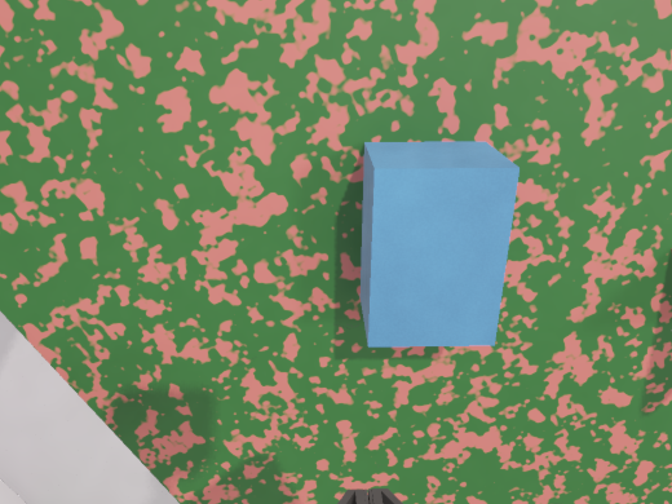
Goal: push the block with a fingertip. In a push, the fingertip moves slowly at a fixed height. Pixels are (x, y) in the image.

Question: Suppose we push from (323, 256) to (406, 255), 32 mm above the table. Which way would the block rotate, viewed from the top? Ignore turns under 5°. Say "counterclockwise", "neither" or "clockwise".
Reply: neither

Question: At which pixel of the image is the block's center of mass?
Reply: (428, 241)

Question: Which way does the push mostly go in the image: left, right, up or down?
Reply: right
